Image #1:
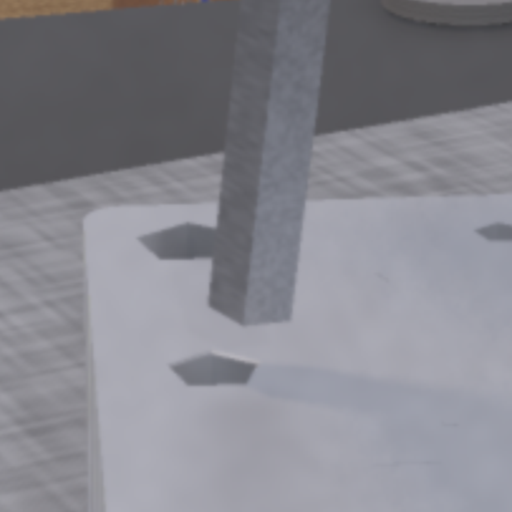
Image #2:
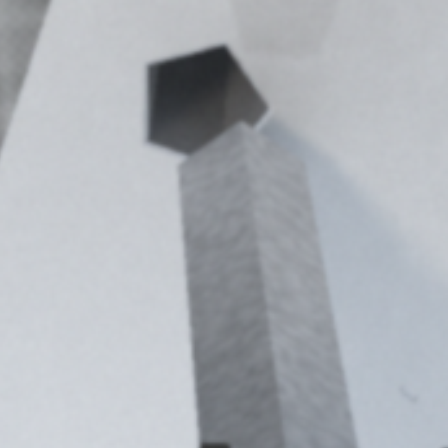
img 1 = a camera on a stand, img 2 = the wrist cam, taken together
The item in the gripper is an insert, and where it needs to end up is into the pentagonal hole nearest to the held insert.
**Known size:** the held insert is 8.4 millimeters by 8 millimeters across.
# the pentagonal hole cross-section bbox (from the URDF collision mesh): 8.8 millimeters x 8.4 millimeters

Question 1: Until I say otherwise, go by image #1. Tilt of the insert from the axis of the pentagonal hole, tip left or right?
Left
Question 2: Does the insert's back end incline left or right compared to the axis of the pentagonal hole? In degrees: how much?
6.0 degrees right
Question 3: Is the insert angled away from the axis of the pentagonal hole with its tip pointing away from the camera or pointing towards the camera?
Away
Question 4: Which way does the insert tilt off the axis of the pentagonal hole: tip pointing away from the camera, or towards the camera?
Away
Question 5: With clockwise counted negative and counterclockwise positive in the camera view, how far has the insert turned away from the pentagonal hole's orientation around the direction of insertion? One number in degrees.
+20.0°
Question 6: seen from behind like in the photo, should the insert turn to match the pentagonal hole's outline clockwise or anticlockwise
clockwise
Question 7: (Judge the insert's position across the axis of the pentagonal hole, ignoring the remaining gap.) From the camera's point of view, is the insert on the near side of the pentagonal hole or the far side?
The near side.
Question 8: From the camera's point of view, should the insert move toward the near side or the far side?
Toward the far side.
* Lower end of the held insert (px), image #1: [251, 307]
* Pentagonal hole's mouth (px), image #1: [214, 368]
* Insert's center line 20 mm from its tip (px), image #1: [273, 120]
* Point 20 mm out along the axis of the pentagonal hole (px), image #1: [213, 179]
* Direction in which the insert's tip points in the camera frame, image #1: [-0.11, 0.94, 0.33]
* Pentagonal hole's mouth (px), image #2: [202, 107]
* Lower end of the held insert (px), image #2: [241, 182]
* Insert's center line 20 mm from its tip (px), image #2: [260, 330]
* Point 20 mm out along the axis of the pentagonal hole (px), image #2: [192, 210]
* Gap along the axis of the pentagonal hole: 7.1 mm
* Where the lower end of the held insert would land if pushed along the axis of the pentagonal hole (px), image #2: [242, 147]
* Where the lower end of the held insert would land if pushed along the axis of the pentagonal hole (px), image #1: [251, 374]
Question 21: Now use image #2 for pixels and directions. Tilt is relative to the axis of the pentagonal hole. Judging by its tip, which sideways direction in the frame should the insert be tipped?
Right
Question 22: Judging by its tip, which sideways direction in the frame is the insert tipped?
Left
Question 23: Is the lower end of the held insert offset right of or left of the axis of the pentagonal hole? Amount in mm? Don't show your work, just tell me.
3.0 mm right
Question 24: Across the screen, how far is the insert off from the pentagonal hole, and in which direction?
3.0 mm to the right
